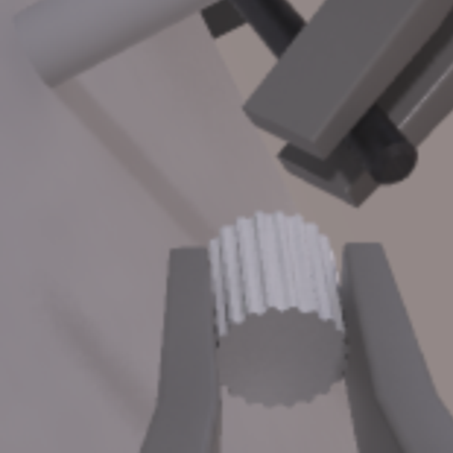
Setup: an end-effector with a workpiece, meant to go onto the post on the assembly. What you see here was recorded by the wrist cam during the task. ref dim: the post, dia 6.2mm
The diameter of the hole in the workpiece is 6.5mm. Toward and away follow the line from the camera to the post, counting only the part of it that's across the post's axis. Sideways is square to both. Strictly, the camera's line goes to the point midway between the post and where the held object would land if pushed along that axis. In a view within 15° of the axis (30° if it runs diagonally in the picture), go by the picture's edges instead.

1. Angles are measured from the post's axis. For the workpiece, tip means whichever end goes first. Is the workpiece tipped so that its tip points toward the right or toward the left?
Its tip points toward the right.

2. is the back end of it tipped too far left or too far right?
left

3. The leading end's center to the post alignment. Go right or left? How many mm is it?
18.2 mm right

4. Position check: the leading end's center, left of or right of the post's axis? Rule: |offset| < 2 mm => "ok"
Left

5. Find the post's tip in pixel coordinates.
(398, 168)

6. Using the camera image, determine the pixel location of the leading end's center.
(267, 262)

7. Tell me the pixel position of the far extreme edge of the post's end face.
(405, 178)

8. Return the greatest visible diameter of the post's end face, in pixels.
35

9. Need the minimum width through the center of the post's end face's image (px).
24

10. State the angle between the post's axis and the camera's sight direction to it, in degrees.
46

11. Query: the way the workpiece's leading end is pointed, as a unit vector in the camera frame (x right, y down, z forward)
[0.01, -0.61, 0.80]

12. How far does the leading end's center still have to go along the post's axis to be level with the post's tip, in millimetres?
10.0 mm

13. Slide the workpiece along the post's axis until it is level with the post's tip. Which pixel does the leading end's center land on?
(233, 210)

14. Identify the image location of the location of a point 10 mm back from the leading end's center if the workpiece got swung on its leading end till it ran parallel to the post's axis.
(305, 319)
